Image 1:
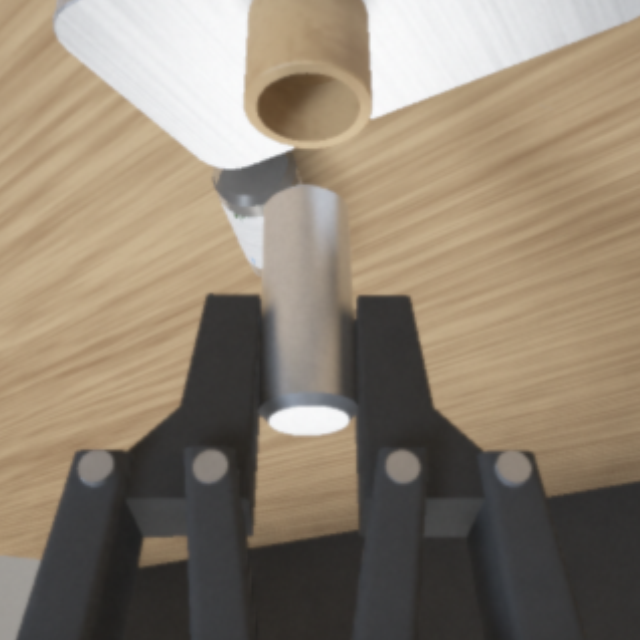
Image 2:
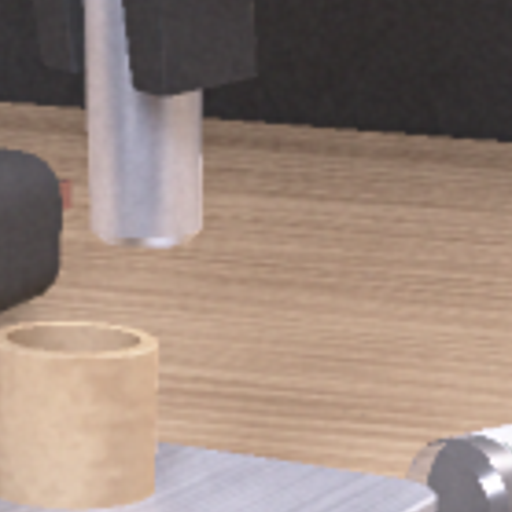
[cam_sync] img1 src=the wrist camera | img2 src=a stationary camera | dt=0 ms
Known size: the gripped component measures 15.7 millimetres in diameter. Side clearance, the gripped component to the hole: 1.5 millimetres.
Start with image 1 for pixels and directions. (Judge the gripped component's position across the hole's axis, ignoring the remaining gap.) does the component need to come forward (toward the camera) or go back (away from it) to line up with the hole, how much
forward, 11.2 mm
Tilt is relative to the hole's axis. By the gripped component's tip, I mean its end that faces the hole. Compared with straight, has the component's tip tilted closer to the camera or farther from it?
Farther from the camera.
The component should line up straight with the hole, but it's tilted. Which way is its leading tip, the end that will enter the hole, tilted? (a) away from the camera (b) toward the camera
a
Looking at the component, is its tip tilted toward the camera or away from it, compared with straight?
away
